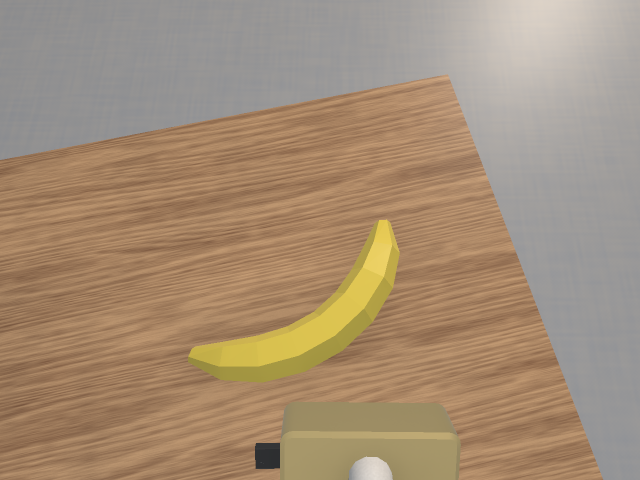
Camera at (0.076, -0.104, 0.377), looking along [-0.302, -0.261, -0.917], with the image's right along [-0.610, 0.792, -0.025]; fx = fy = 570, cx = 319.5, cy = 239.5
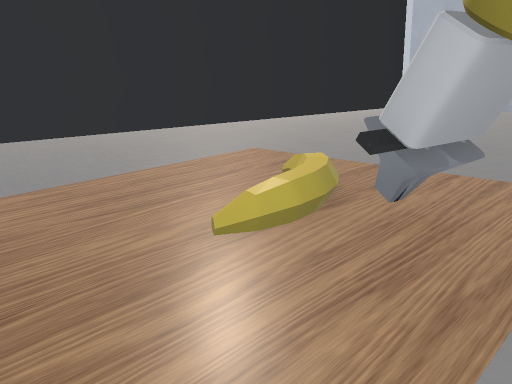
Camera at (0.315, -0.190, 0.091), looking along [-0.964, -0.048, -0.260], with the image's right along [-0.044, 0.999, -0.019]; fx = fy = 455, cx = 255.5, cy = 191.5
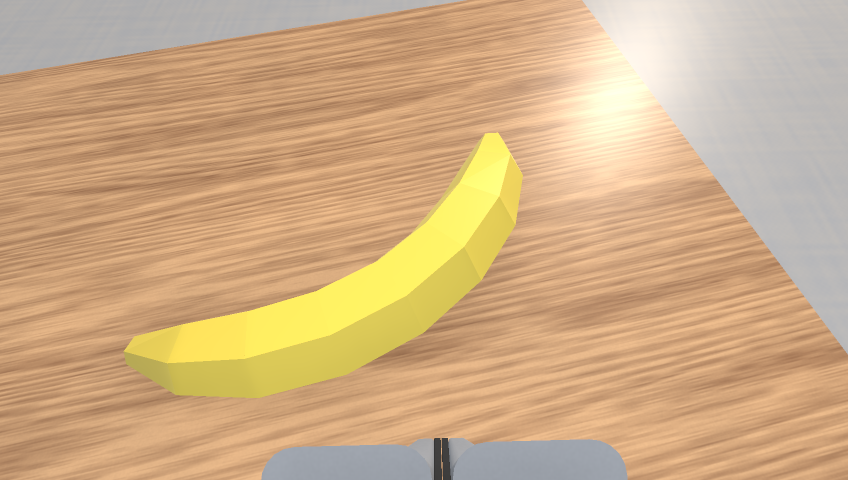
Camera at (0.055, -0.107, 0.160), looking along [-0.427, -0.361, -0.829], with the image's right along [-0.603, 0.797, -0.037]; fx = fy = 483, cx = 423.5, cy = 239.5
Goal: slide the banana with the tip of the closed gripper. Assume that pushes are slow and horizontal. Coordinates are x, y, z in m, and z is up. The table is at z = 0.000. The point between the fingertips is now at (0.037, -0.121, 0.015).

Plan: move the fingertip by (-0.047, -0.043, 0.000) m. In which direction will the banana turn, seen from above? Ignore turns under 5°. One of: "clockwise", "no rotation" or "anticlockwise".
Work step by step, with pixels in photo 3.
The push goes from (441, 464) to (420, 265).
In photo 3, it goes mostly up.
The center of mass is at (379, 278).
The push's line passes right of the center of mass.
Pushing up, right of the center of mass, turns it counterclockwise.
Answer: anticlockwise
